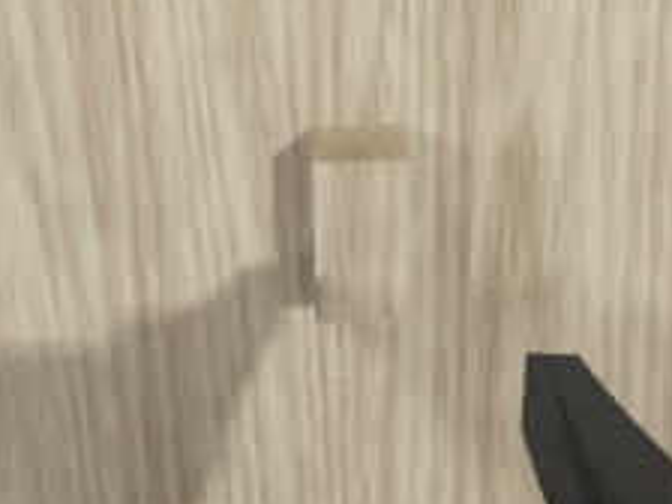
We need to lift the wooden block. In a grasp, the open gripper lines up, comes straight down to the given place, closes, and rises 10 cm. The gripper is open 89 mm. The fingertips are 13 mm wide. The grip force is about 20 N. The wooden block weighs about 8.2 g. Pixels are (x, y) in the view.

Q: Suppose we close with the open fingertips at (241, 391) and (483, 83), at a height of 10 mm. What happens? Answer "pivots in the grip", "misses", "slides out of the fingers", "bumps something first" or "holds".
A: holds
